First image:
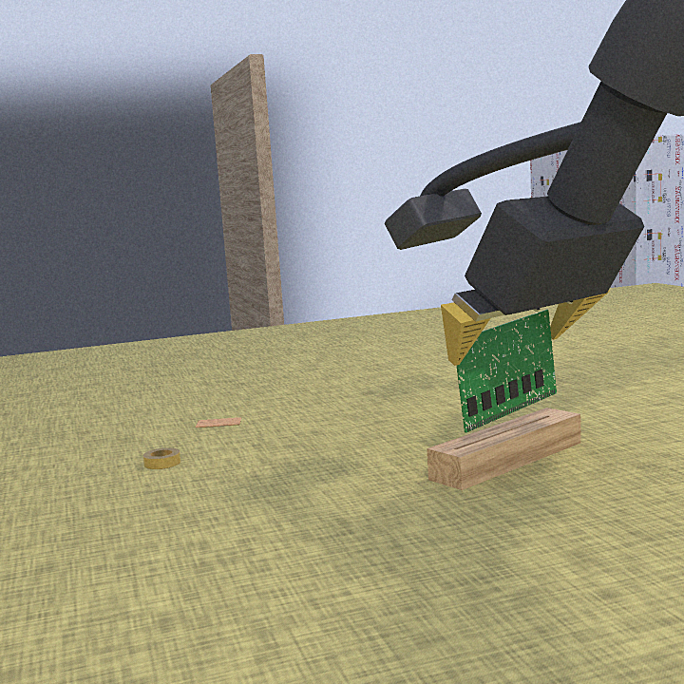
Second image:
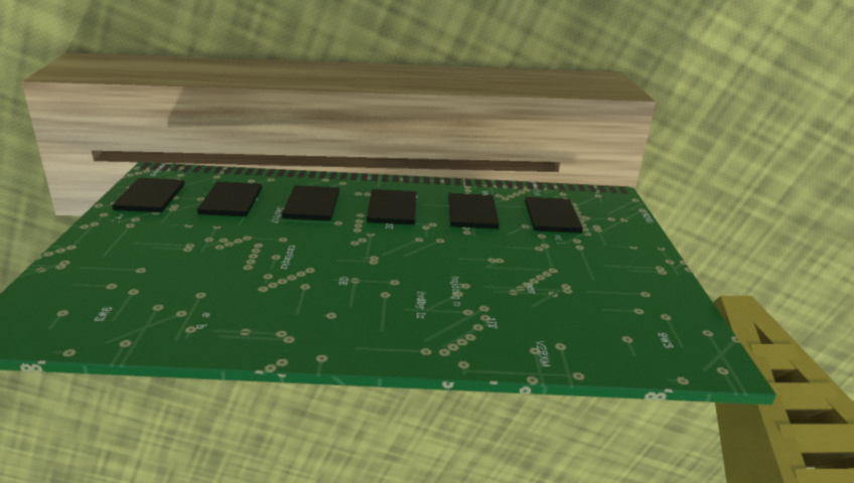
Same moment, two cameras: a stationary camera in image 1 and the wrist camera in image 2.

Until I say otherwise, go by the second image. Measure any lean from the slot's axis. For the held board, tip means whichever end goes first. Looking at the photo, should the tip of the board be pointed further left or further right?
It should be pointed further left.
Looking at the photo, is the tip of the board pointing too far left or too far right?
It's pointing too far right.
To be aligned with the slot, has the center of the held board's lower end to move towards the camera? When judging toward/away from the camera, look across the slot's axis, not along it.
no
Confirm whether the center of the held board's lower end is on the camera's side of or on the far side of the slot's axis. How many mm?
camera's side, 2.2 mm
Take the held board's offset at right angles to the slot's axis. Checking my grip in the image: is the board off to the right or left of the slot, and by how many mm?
Right, 11.3 mm
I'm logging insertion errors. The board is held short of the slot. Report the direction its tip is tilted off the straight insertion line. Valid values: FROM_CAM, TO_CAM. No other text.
FROM_CAM
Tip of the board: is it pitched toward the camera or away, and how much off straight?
Away, 2°
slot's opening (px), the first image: (504, 431)
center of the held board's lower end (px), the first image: (512, 412)
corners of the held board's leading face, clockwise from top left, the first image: (467, 431), (552, 394), (554, 394), (468, 432)
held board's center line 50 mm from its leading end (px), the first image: (505, 340)
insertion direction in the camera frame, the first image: [0.06, 0.98, 0.18]
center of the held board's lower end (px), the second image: (387, 177)
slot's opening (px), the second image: (332, 161)
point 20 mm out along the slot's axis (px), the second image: (325, 205)
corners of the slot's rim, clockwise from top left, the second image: (100, 150), (552, 161), (550, 172), (102, 161)
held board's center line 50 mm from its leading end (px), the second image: (367, 324)
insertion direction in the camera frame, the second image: [-0.06, -0.51, 0.86]
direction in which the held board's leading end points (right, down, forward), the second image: [0.01, -0.47, 0.88]
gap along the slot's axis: 10.9 mm
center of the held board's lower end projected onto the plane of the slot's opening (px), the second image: (386, 155)
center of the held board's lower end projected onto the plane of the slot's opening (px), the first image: (513, 427)
